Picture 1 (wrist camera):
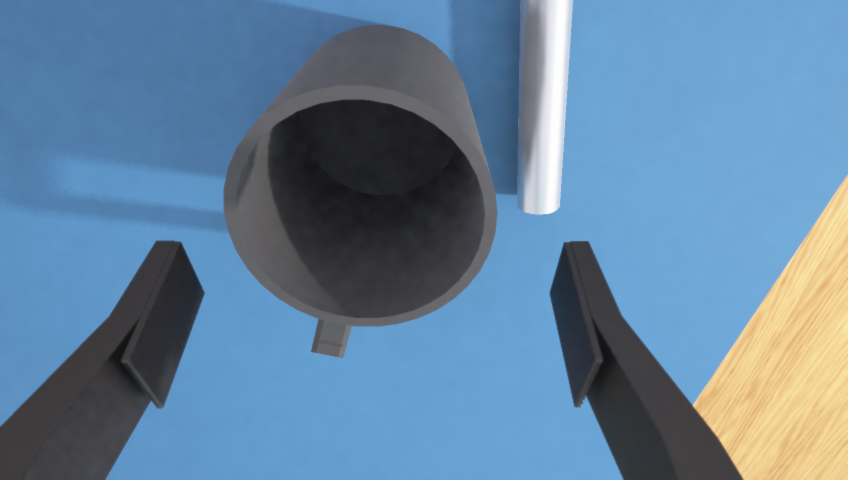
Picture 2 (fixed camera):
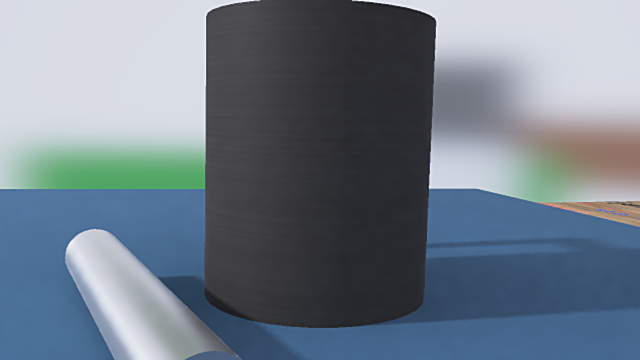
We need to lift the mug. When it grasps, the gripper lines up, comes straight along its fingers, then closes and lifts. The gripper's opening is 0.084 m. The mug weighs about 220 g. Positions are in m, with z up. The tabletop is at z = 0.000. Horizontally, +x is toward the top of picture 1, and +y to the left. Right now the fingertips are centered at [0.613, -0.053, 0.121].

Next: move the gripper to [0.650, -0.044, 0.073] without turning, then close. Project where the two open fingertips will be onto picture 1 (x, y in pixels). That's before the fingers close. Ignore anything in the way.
[195, 60] and [499, 62]

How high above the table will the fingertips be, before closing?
0.073 m

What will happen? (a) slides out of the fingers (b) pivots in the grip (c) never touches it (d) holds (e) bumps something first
a

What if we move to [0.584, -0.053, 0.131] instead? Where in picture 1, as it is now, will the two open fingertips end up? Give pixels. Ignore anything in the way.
[207, 388] and [548, 388]

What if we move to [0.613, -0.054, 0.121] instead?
[196, 267] and [558, 268]

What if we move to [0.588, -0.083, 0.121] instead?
[331, 349] and [657, 349]
